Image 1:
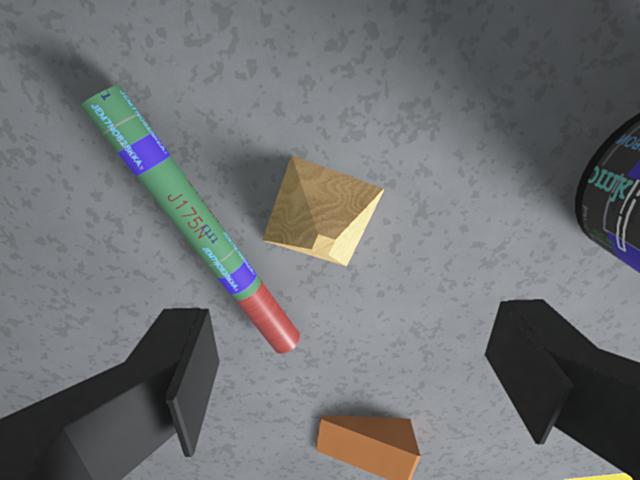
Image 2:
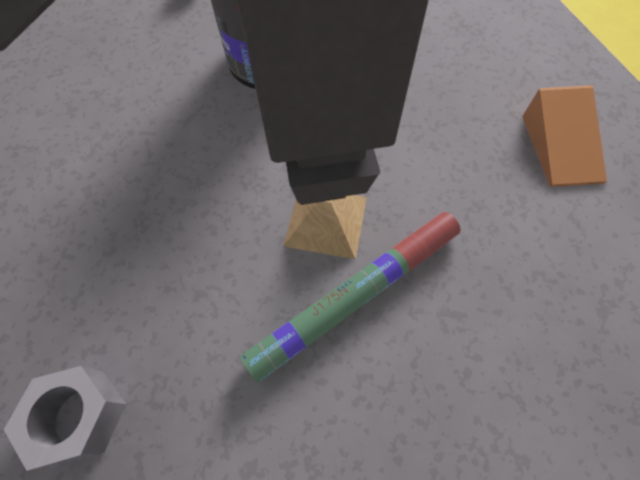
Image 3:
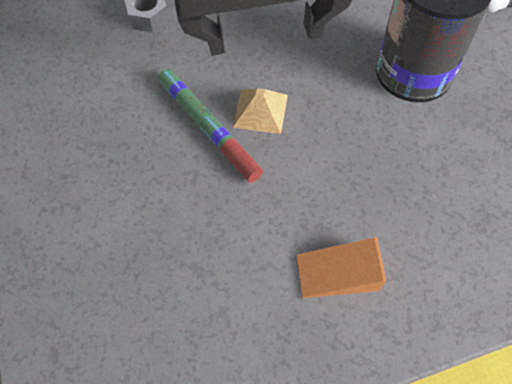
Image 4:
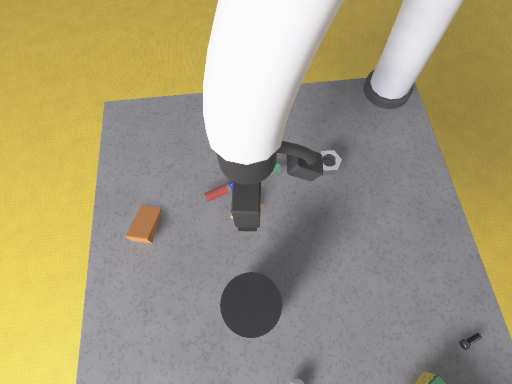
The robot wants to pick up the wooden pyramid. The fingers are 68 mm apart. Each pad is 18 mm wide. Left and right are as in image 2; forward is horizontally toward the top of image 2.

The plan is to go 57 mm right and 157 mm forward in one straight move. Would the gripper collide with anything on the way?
No
